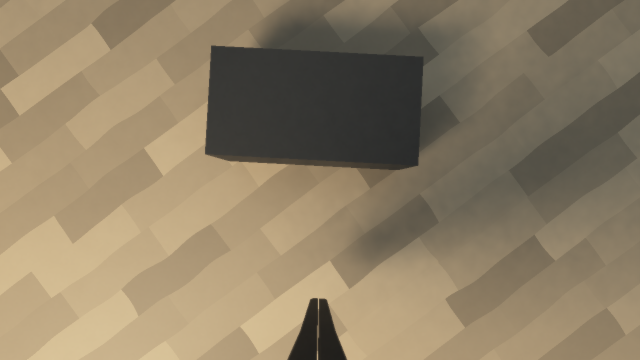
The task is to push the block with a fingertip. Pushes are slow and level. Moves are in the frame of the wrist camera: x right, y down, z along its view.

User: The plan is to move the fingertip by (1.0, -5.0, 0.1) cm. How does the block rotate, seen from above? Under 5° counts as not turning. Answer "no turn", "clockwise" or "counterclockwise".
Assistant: counterclockwise

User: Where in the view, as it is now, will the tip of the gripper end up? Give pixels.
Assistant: (353, 136)

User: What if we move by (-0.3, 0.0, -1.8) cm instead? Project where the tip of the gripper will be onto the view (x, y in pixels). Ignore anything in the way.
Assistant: (305, 328)

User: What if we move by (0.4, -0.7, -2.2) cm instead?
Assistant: (333, 305)

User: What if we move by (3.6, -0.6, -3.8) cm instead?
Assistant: (493, 333)

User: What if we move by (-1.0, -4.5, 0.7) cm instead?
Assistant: (286, 152)

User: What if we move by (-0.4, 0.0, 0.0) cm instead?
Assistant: (303, 305)

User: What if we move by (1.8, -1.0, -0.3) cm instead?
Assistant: (381, 275)
